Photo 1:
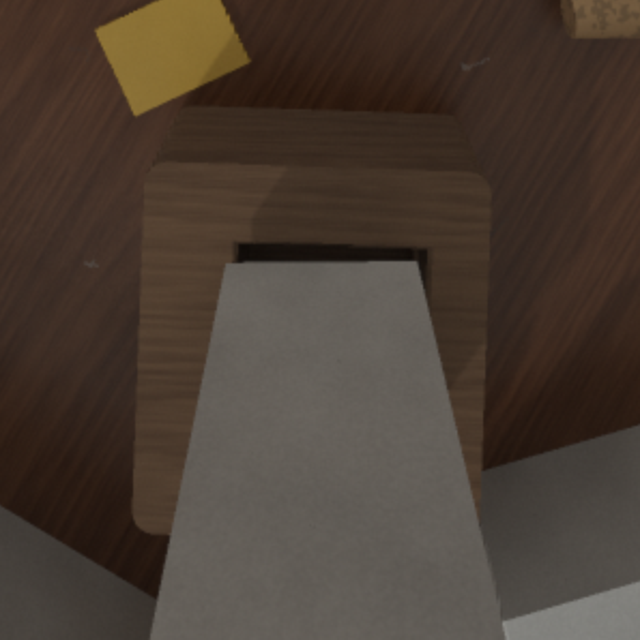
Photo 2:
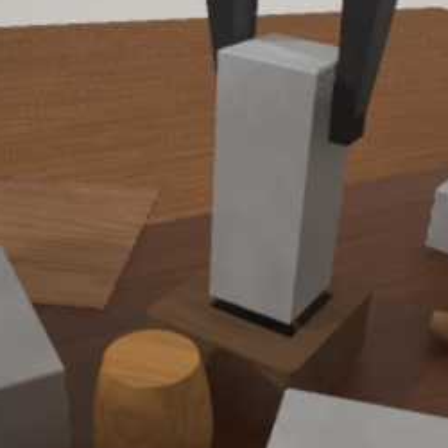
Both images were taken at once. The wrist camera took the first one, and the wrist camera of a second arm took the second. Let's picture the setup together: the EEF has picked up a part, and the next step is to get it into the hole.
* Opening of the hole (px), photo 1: [329, 343]
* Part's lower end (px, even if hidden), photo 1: [321, 355]
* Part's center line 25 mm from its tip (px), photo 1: [322, 442]
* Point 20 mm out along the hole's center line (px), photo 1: [330, 408]
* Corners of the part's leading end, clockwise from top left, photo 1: [230, 264], [412, 263], [412, 445], [230, 447]
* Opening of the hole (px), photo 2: [273, 299]
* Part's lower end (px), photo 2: [271, 290]
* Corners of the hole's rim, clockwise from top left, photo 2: [210, 305], [259, 267], [334, 294], [290, 336]
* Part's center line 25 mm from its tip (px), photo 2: [275, 241]
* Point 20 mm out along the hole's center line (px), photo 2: [276, 261]
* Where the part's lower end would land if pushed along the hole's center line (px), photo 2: [270, 298]
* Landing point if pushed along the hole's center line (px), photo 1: [321, 342]

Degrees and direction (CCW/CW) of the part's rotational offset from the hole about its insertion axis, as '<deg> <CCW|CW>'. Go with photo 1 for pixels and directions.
2.1 CCW

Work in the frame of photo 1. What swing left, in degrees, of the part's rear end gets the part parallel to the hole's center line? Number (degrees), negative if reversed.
0.7
